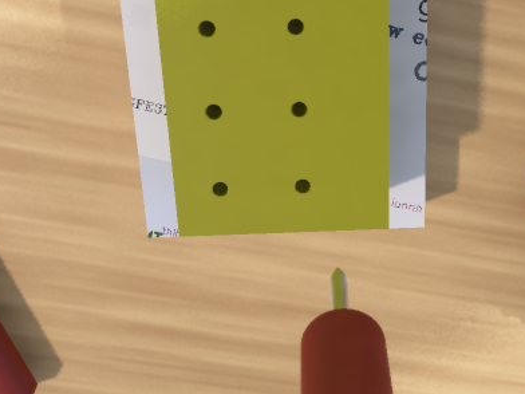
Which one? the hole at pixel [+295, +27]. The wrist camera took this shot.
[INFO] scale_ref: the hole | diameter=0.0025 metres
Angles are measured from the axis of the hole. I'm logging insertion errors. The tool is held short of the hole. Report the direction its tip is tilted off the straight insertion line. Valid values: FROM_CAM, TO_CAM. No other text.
FROM_CAM
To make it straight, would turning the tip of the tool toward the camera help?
Yes
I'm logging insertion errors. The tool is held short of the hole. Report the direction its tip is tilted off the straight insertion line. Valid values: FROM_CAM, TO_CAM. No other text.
FROM_CAM
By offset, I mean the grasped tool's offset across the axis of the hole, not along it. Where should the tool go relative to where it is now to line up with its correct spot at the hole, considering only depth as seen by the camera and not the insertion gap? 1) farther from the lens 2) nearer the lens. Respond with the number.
2
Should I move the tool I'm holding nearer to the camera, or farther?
I should move it nearer.
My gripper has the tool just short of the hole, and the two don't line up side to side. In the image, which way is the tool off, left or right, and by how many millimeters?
Right, 4 mm
